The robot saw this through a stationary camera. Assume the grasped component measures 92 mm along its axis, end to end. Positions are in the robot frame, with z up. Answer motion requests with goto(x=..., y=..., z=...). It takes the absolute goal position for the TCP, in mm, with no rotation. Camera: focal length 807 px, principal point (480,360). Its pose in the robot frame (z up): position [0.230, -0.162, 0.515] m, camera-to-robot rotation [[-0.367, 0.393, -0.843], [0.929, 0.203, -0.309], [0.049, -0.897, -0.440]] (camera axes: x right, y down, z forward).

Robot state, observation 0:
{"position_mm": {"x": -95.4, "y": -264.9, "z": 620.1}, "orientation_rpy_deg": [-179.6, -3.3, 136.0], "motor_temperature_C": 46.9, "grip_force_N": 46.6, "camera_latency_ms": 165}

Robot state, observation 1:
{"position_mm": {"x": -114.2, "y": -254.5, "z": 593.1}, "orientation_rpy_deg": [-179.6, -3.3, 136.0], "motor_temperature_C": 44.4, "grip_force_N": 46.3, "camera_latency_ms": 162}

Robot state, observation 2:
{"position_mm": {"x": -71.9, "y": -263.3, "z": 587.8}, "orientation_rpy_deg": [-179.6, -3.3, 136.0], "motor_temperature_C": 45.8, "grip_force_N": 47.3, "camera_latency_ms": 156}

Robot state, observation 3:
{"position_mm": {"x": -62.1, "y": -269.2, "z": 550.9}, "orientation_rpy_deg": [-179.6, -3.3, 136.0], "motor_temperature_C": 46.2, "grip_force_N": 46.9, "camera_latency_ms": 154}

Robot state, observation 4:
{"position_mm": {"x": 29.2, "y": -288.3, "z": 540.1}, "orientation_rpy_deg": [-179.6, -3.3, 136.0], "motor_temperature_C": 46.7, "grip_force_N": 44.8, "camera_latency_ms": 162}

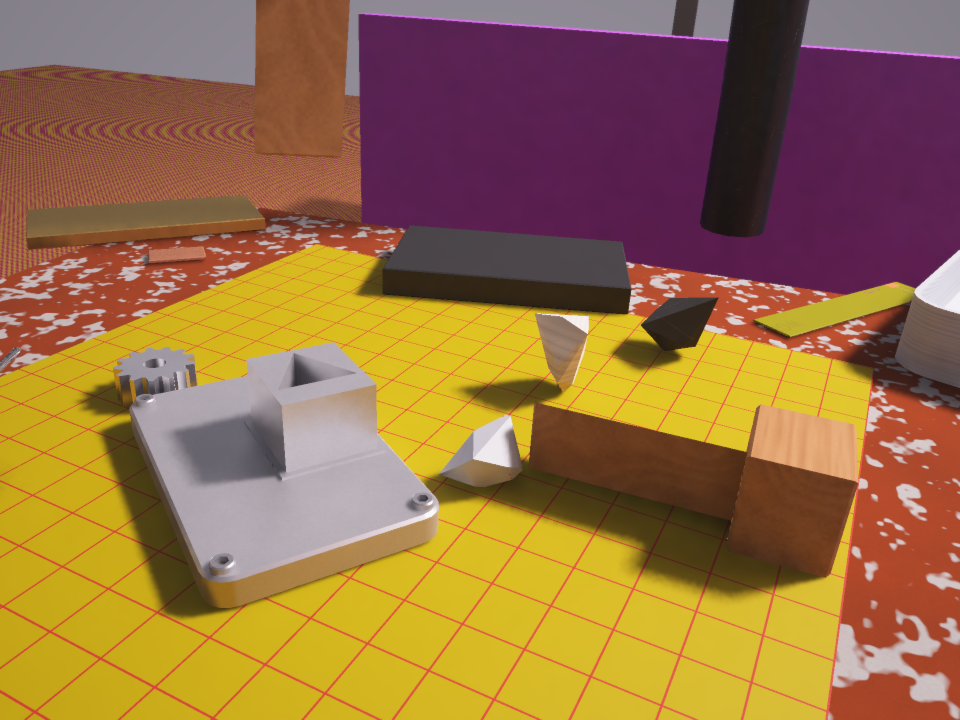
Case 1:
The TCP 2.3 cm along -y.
goto(x=29.2, y=-311.3, z=540.1)
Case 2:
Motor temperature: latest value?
46.7 C
